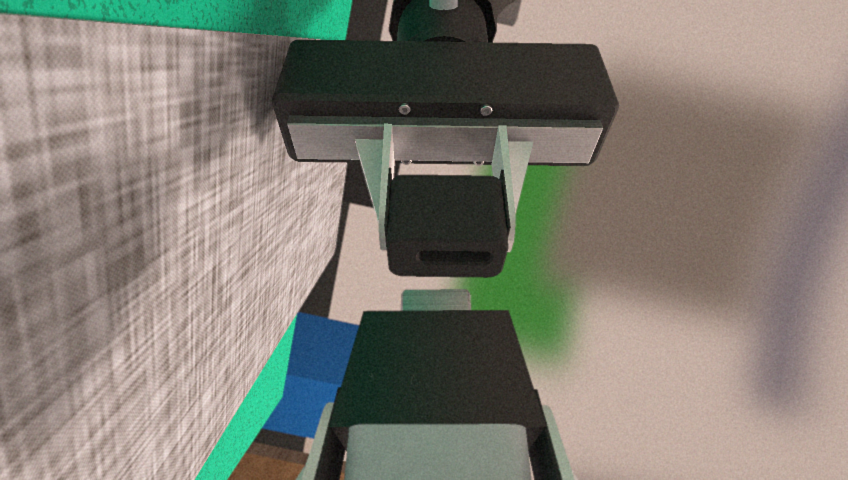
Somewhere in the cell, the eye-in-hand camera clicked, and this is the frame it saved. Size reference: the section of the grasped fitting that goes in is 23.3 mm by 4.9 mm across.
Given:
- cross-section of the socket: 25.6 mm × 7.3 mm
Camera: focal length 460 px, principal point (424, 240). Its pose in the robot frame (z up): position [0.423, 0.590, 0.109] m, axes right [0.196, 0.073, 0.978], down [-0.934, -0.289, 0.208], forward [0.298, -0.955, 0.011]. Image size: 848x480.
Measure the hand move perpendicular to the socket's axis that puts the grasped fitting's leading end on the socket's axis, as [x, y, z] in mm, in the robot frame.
[1.8, 2.2, 6.4]
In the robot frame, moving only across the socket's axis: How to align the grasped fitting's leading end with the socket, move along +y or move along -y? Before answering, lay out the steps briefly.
Move right ≈ 6.8 mm, along [0.20, 0.12, 0.97]
Move farther from the camera ≈ -1.4 mm, along [-0.30, -0.94, 0.18]
y: 6.8 × 0.12 + -1.4 × -0.94 = 2.1 mm
Answer: +y
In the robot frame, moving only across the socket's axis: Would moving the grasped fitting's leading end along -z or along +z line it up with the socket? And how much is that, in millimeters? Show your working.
Move right ≈ 6.8 mm, along [0.20, 0.12, 0.97]
Move farther from the camera ≈ -1.4 mm, along [-0.30, -0.94, 0.18]
z: 6.8 × 0.97 + -1.4 × 0.18 = 6.3 mm
Answer: +z, 6.3 mm
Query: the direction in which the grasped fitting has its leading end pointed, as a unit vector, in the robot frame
[0.93, -0.33, -0.15]
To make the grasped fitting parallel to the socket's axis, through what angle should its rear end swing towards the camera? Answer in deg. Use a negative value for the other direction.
-1
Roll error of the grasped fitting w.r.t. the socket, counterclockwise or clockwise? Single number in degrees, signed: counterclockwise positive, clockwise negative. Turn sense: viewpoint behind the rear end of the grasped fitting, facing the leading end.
2
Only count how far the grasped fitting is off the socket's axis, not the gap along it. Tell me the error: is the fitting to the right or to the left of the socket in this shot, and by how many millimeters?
To the left, 6.8 millimeters
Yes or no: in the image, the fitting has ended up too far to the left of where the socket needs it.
Yes
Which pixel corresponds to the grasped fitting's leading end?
(435, 292)
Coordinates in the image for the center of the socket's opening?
(454, 258)
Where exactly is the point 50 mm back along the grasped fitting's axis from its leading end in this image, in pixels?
(437, 451)
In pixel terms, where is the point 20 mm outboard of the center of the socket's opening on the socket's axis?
(456, 308)
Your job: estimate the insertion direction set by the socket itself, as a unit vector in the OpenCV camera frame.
[0.01, -0.81, 0.59]
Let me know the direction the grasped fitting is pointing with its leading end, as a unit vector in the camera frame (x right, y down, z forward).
[0.01, -0.80, 0.59]
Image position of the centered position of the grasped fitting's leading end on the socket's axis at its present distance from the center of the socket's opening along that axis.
(455, 290)
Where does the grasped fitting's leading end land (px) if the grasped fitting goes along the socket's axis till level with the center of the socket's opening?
(435, 260)
